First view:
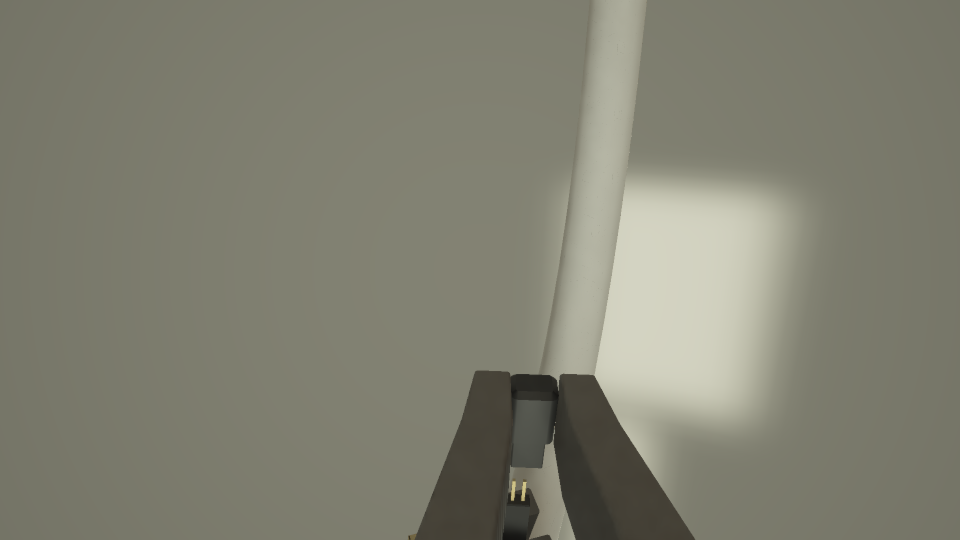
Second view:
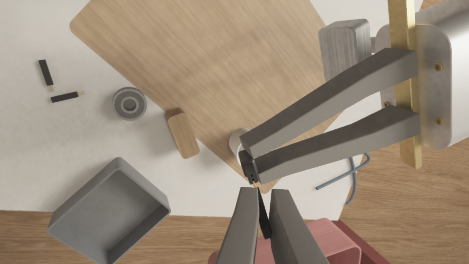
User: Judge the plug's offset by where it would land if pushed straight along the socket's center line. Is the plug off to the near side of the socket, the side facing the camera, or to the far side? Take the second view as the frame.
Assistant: near
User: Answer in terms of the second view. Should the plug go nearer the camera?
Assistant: No
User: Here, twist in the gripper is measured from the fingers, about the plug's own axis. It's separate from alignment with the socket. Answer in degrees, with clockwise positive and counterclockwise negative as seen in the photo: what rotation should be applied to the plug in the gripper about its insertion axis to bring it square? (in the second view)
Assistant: +21°
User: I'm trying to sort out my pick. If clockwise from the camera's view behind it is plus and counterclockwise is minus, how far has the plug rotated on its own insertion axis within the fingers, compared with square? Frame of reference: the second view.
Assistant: -21°
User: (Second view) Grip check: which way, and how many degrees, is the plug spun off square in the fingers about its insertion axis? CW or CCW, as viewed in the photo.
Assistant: CCW 21°
